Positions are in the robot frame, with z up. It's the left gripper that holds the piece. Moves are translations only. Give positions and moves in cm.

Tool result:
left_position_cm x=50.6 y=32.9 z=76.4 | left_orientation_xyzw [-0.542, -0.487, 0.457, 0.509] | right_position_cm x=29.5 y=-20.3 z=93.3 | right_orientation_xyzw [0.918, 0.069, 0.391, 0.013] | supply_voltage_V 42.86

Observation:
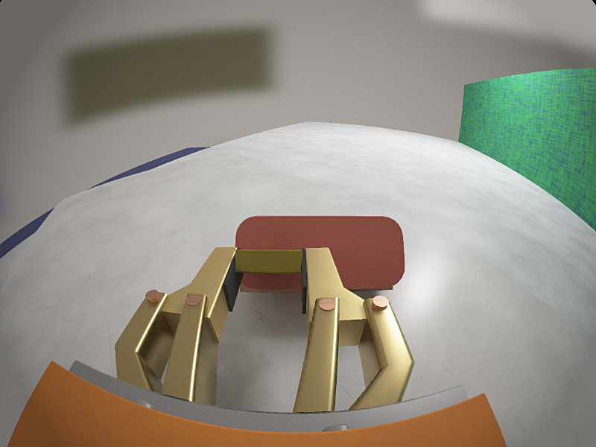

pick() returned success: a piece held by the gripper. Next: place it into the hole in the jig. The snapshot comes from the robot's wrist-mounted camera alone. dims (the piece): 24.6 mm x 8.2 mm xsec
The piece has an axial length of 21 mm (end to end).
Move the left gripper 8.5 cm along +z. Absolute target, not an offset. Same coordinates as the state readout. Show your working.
Now at x=50.6 y=32.9 z=76.4
Move by x=0.0 y=0.0 z=8.5
x: 50.6 + 0.0 = 50.6
y: 32.9 + 0.0 = 32.9
z: 76.4 + 8.5 = 84.9
So: x=50.6 y=32.9 z=84.9
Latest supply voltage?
42.86 V
